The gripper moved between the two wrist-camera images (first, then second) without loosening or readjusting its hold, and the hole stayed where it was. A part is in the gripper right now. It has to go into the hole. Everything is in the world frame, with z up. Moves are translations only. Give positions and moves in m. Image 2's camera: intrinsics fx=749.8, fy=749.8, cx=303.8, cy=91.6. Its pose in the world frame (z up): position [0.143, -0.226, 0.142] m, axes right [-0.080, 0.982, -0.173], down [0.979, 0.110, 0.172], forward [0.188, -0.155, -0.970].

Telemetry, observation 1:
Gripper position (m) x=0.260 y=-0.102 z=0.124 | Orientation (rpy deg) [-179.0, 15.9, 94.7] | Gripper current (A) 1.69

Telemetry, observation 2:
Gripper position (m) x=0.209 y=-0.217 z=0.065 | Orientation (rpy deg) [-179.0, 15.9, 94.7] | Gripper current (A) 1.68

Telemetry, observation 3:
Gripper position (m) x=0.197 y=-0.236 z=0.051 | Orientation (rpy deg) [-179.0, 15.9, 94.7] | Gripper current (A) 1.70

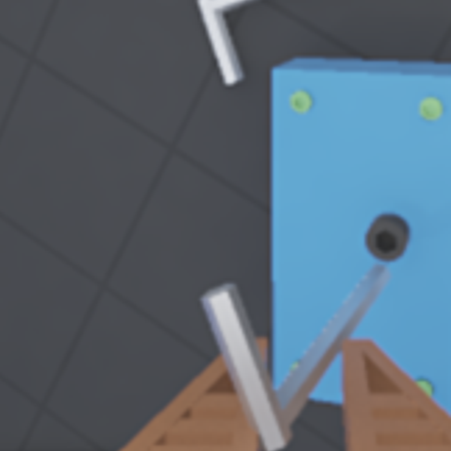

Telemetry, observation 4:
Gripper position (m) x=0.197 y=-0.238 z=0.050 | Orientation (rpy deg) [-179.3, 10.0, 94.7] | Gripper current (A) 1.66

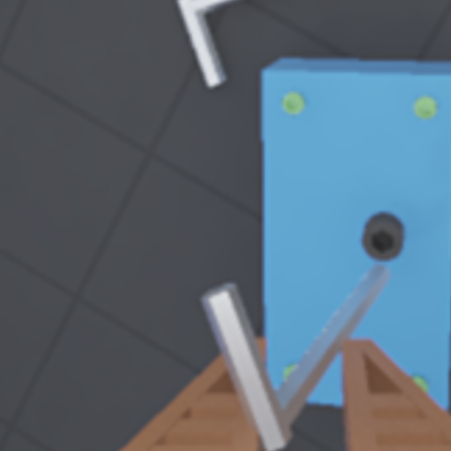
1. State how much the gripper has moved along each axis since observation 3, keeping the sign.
x=0.000 y=-0.002 z=-0.001

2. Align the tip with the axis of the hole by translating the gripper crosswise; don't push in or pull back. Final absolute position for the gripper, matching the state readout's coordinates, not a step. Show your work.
Now at x=0.197 y=-0.238 z=0.050
Move by x=-0.003 y=0.000 z=0.000
x: 0.197 - 0.003 = 0.194
y: -0.238 + 0.000 = -0.238
z: 0.050 + 0.000 = 0.050
Answer: x=0.194 y=-0.238 z=0.050

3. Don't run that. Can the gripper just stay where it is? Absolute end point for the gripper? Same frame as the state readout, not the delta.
x=0.197 y=-0.238 z=0.050

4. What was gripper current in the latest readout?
1.66 A
